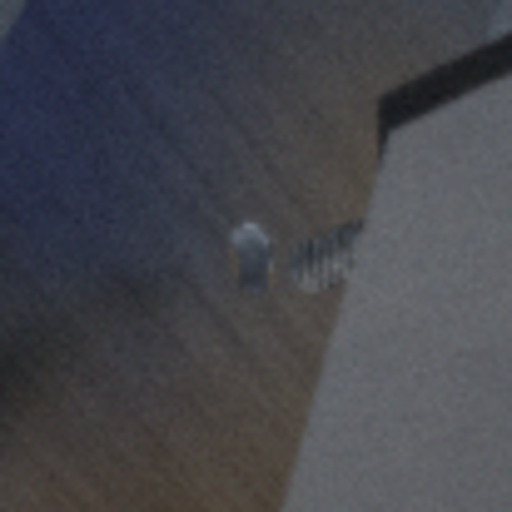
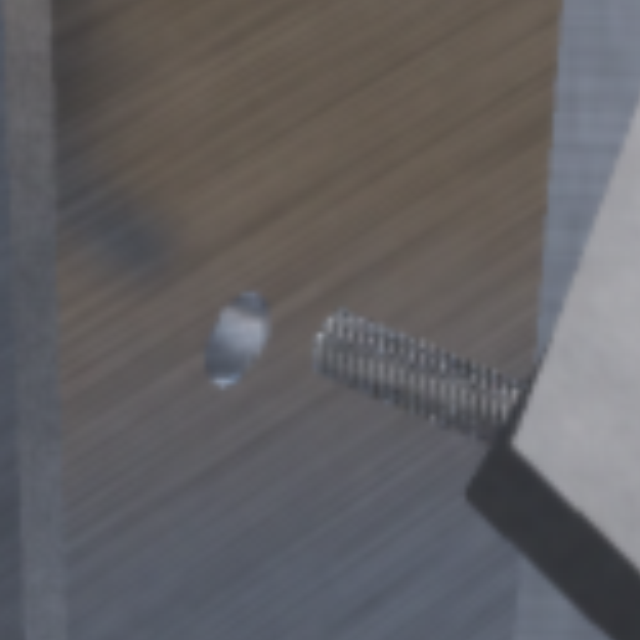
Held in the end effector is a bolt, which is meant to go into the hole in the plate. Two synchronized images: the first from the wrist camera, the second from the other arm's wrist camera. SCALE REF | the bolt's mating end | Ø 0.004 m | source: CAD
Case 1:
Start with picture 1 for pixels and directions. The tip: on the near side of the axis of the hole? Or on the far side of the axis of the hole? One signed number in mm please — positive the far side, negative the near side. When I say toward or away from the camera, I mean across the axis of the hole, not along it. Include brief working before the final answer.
Picture 1: tip at x=306, y=269, hole at x=251, y=259
Picture 2: tip at x=329, y=340, hole at x=237, y=339
Let g be the gap along the axis, d the offset away from picture 1's camera, and s the offset downward in picture 1
s ≈ 1.6 mm
In picture 1 it looks 3.9 mm out along the axis: 0.79 g + 0.61 d = 3.9
In picture 2 it looks -2.2 mm across the axis (down is positive): 1.0 d + 0.03 s = -2.2
Solving: g = 6.7 mm, d = -2.2 mm
Final answer: -2.2

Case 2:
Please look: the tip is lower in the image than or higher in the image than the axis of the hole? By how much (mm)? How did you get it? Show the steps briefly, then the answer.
Tip at x=306, y=269, hole at x=251, y=259
Gap along the axis ≈ 6.6 mm
Pushed straight in, it lands at x=239, y=282
Its miss has a component of 20.1 px toward the bottom of the picture
Scale that way ≈ 12.83 px/mm
Offset = 20.1 / 12.83 = 1.6 mm
Final answer: 1.6 mm lower

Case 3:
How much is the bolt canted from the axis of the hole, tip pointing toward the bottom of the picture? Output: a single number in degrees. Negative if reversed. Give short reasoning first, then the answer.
Tip at x=306, y=269
10 mm back along its center line: x=404, y=228
If it were straight, that would be at x=413, y=246
The difference has a component of 20.0 px toward the top of the picture
At about 13.64 px/mm, that's 20.0 / 13.64 = 1.5 mm
Its rear end leans asin(1.5 / 10) = 9° that way, so its tip points toward the bottom of the picture
Final answer: +9

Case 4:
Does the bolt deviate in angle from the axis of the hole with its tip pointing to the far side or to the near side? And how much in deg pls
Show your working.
If it were straight, the bolt would be seen about 54° from end-on
It's seen about 51° from end-on
Its rear end leans 54 - 51 = 3° to the near side, so its tip points to the far side
Final answer: 3° to the far side

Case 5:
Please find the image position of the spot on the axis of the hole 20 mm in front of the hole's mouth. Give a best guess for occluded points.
x=463, y=214

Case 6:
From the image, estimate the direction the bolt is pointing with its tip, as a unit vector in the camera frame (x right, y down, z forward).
[-0.72, 0.34, 0.61]

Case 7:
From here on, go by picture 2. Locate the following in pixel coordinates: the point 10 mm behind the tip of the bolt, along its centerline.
x=483, y=405

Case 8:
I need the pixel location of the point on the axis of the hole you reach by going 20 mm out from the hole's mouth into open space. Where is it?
x=512, y=476

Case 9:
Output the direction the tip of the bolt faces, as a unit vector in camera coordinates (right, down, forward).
[-0.84, -0.42, 0.35]

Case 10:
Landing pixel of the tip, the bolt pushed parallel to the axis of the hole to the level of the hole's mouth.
x=240, y=297

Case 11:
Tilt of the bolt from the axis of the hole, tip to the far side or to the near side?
near side
